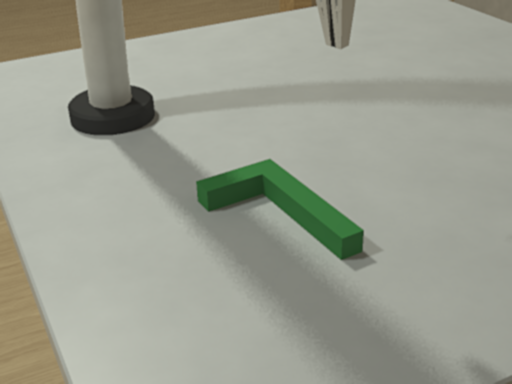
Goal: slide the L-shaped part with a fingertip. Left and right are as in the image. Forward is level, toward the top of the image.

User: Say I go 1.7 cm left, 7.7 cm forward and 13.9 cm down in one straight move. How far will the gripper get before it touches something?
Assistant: All the way
